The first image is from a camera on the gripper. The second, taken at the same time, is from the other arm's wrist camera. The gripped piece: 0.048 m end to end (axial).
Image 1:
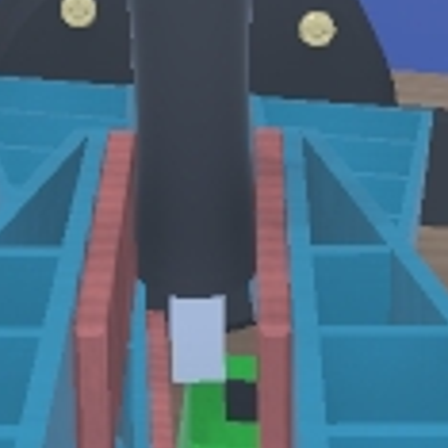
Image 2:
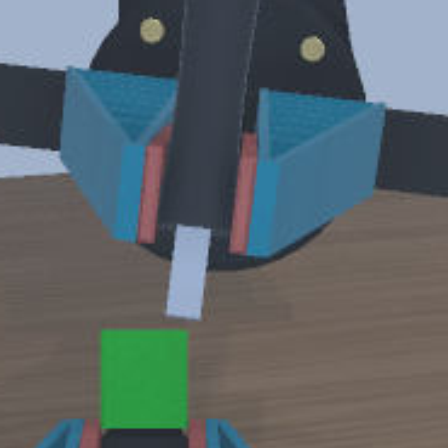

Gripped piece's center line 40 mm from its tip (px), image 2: [220, 13]
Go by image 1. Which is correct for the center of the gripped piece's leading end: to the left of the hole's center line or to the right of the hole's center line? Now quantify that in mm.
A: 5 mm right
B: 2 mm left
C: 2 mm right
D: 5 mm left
D
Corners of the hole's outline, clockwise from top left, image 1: [225, 379], [283, 383], [285, 424], [226, 420]
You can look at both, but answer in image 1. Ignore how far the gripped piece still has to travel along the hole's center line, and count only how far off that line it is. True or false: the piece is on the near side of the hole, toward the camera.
False
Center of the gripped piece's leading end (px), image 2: [183, 318]
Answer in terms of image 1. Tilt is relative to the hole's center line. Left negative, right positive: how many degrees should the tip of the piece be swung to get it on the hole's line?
-7°
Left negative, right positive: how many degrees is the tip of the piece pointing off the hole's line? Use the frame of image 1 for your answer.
7°
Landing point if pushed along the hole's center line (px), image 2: [183, 331]
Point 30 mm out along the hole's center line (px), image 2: [145, 104]
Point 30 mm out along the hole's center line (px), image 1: [301, 115]
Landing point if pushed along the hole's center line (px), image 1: [197, 379]
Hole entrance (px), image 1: [255, 401]
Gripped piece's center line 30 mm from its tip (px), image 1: [191, 75]
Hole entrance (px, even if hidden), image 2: [145, 332]
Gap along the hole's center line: 2 mm
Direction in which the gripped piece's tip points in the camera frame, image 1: [0.01, 0.82, 0.57]
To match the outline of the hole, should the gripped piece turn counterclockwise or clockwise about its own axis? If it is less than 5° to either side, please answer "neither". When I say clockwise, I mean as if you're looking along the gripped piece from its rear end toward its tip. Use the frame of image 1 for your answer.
neither
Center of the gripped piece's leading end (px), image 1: [199, 364]
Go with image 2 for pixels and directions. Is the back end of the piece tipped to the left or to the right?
right
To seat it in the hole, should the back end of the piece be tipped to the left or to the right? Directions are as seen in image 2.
left
